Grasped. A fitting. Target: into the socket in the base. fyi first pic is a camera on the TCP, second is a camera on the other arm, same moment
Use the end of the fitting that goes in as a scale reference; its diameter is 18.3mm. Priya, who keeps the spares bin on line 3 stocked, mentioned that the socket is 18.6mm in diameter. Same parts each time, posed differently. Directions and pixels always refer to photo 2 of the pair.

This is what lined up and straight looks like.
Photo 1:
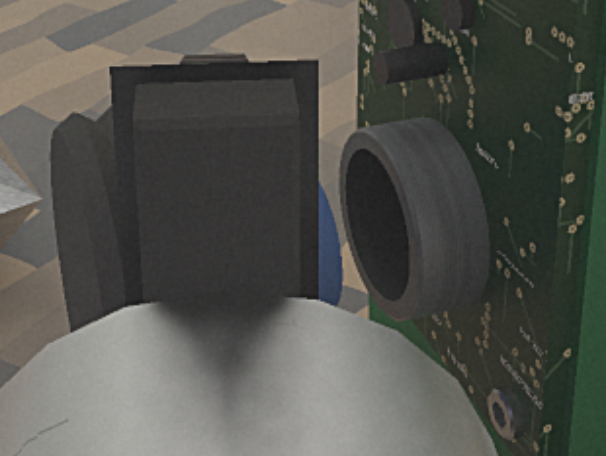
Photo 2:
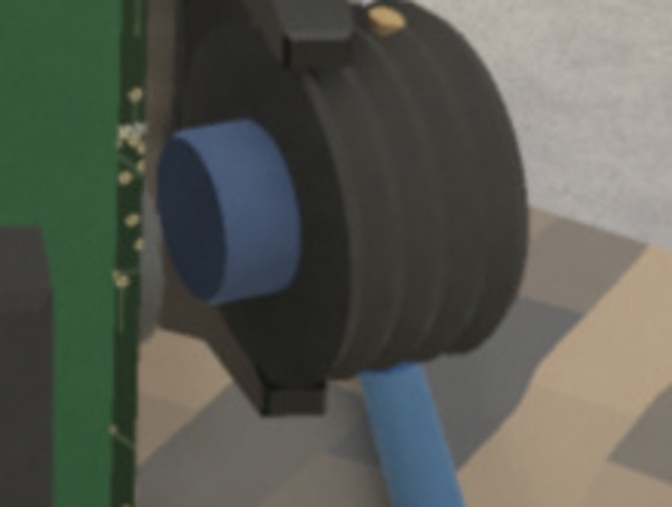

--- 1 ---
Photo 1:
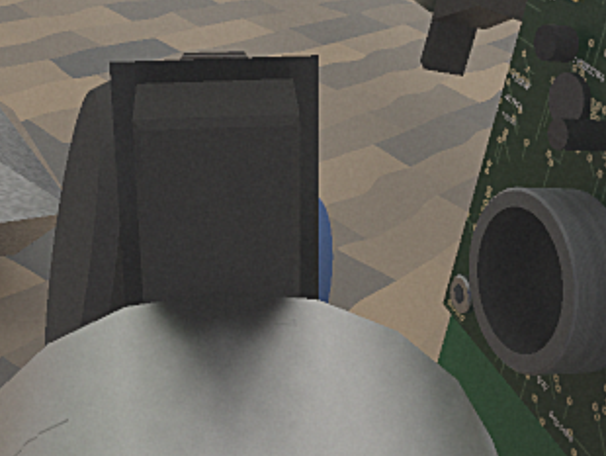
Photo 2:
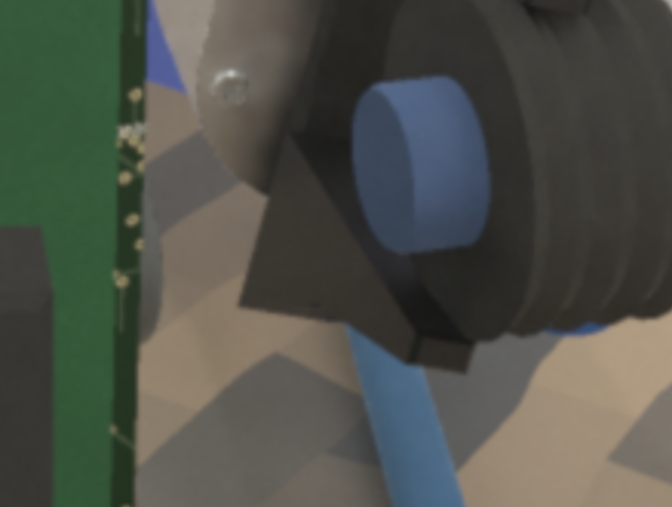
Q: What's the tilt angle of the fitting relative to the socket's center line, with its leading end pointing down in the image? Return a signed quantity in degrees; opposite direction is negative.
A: -3
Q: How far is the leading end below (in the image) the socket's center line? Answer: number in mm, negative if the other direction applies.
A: -1.3
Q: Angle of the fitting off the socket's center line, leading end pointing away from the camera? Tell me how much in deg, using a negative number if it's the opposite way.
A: 7
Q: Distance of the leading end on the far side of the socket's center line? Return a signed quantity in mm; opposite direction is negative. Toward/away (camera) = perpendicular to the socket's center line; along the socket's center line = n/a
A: -1.1

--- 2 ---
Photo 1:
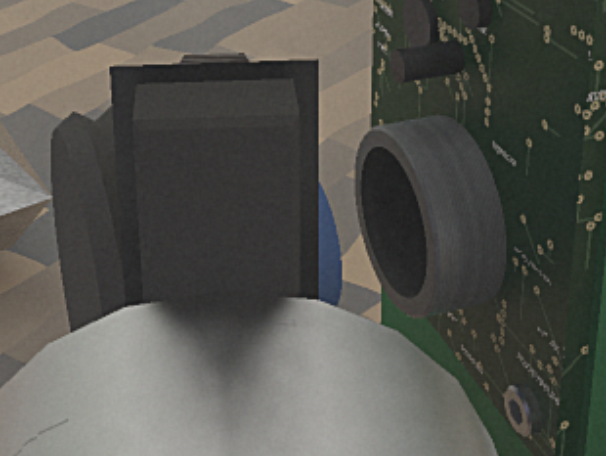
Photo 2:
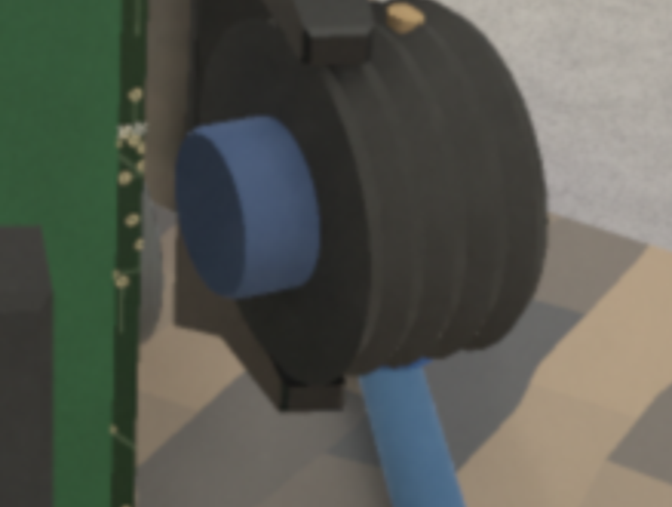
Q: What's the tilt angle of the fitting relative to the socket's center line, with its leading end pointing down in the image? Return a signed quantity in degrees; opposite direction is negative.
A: 0
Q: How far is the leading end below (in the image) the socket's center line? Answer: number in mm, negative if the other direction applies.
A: -0.1
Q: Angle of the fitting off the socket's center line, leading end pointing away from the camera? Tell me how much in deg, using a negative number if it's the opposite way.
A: 0
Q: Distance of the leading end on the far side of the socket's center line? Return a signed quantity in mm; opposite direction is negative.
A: -0.1

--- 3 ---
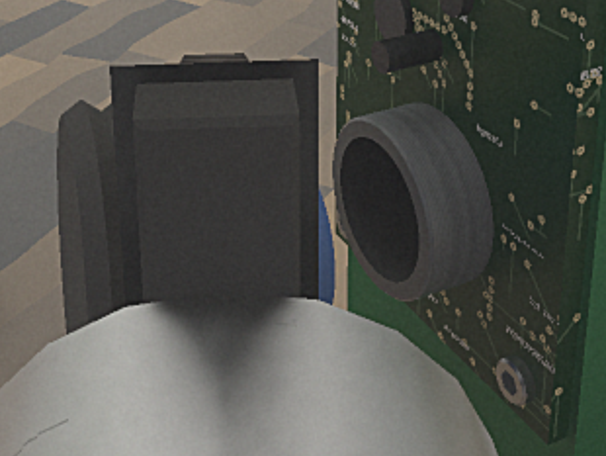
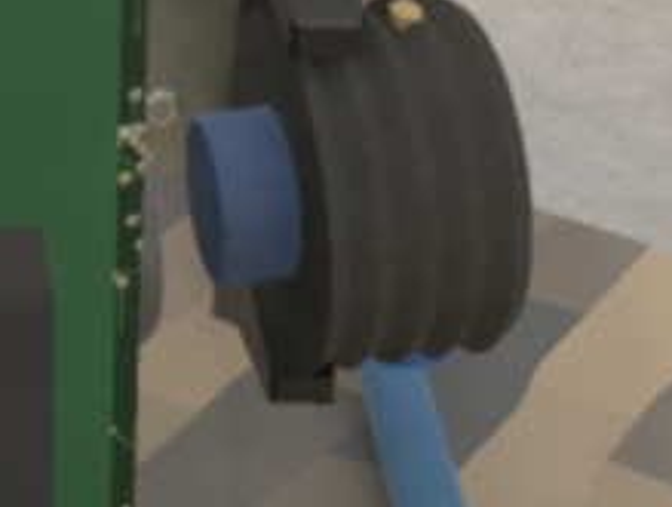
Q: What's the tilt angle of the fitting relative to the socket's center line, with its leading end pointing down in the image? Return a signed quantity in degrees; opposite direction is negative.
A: -4
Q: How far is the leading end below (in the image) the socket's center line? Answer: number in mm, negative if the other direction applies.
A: -1.6
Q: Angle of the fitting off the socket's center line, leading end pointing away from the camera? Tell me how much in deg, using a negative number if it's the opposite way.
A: 11
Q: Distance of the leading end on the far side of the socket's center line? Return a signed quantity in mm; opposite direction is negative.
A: 2.6

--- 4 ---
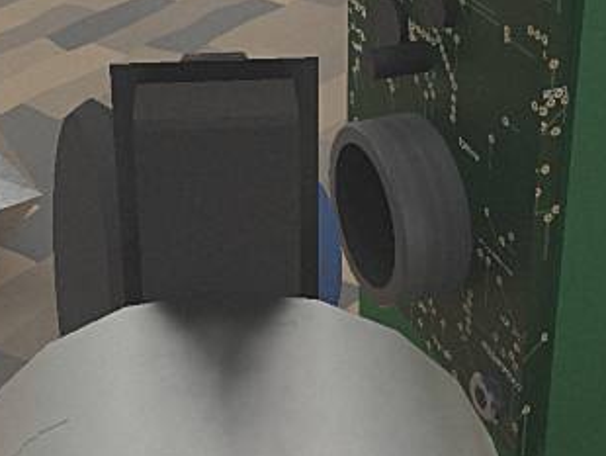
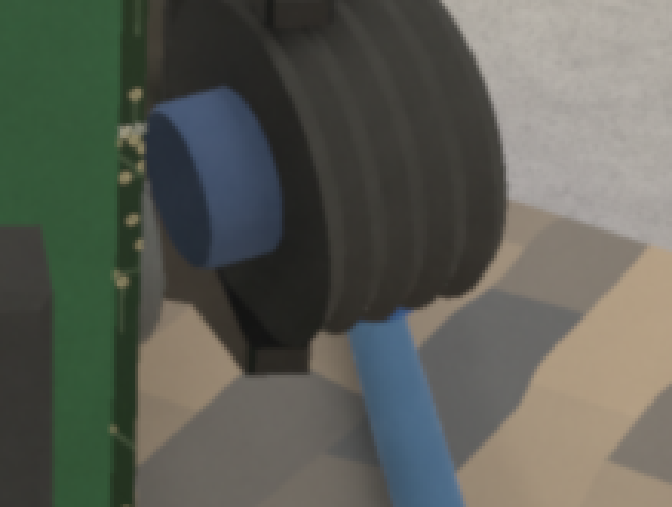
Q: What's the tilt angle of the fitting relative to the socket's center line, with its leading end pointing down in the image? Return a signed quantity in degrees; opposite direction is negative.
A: 5
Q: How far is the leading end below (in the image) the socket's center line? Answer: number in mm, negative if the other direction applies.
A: -3.3
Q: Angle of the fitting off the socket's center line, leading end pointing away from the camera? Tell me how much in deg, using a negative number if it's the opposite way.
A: 4
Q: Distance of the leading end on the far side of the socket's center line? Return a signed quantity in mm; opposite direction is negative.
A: 4.2

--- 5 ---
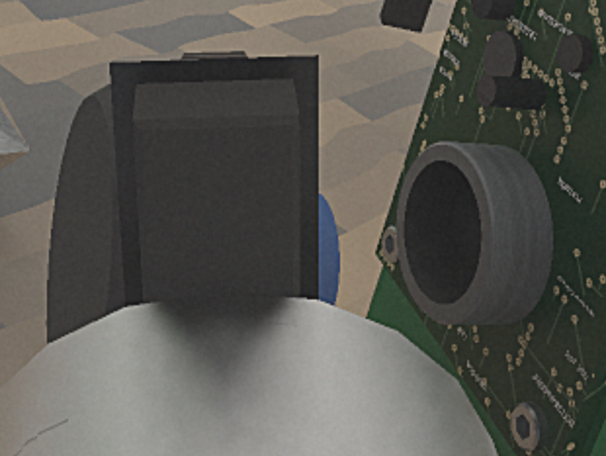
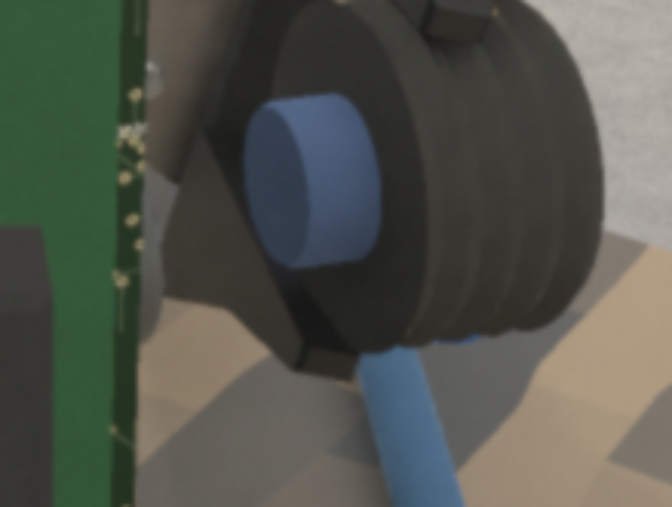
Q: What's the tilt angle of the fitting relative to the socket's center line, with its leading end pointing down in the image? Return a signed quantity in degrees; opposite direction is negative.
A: -3
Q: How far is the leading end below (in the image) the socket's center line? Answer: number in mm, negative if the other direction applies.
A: -1.7
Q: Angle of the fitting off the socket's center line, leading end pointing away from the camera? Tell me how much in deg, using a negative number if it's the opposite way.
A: 2
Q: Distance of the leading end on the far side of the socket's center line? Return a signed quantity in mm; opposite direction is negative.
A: 5.5
